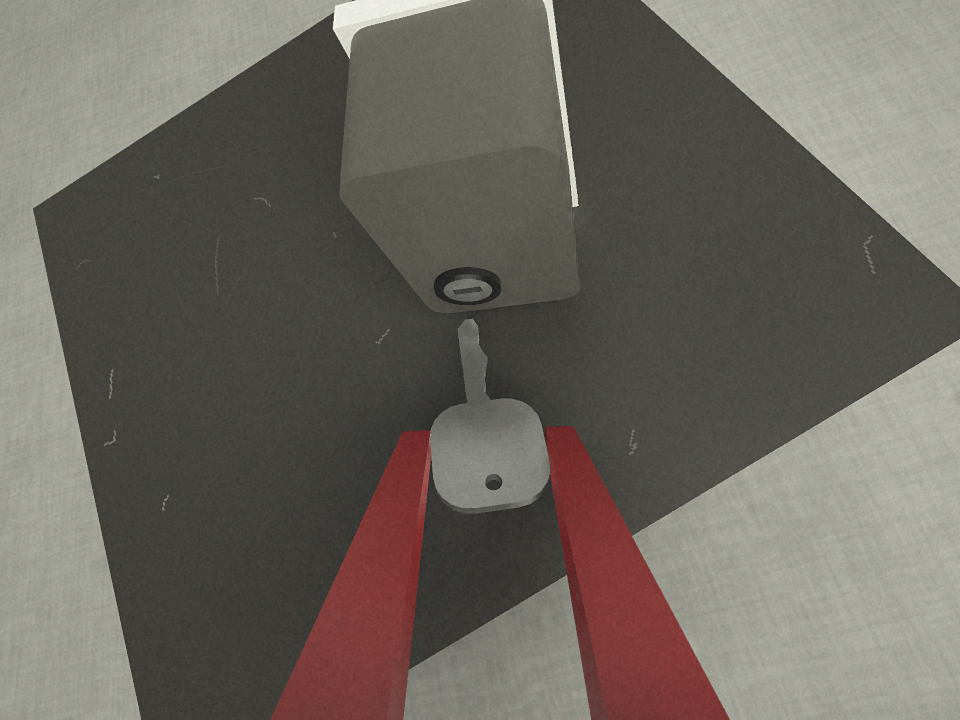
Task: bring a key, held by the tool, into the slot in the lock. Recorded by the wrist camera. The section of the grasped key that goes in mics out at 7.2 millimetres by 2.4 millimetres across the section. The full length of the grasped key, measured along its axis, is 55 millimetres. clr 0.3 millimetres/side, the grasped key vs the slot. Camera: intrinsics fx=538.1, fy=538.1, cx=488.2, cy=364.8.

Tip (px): (469, 321)
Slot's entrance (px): (467, 290)
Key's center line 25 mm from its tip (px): (480, 396)
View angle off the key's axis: 50 deg
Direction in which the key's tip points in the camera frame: [-0.14, -0.81, 0.57]
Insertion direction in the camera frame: [-0.03, -0.94, 0.33]
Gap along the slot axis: 5 mm
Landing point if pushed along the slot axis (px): (469, 304)

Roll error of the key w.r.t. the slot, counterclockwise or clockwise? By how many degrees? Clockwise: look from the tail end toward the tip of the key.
13 deg clockwise

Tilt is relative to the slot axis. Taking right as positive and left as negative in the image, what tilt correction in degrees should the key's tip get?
6°

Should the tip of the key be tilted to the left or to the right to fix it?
The tip should be tilted to the right.

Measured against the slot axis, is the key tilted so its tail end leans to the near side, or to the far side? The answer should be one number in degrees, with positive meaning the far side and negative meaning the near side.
-16

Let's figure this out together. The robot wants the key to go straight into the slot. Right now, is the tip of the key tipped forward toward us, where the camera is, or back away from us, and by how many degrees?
Back away from us, 16 degrees.

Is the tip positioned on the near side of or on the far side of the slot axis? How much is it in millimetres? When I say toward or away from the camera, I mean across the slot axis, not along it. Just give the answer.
9 mm to the far side

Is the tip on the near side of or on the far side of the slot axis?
Far side
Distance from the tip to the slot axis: 9 mm
